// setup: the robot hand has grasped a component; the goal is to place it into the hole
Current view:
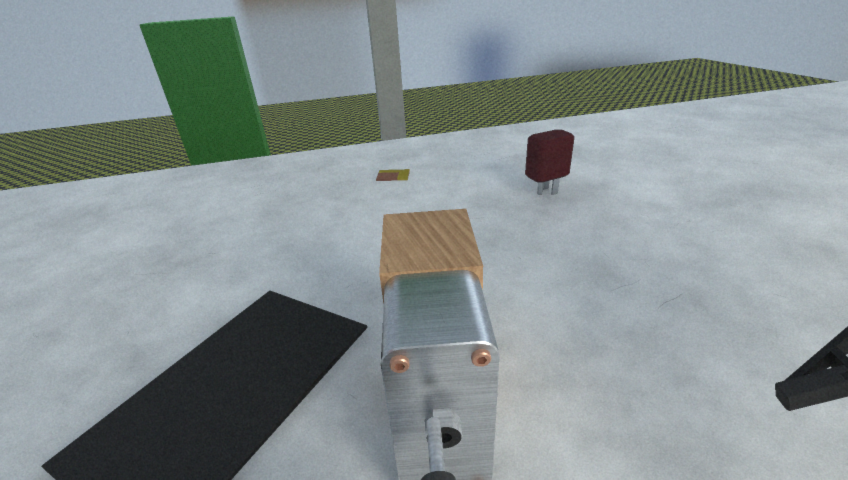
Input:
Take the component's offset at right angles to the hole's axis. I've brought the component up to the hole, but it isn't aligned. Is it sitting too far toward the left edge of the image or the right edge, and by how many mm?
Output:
The left edge, 2.8 mm

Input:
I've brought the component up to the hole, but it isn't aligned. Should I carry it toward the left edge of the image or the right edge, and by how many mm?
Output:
The right edge, 2.8 mm

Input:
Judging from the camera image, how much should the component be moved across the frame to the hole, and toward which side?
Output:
2.8 mm toward the right

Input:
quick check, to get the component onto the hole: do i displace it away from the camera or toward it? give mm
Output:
away from the camera, 9.3 mm
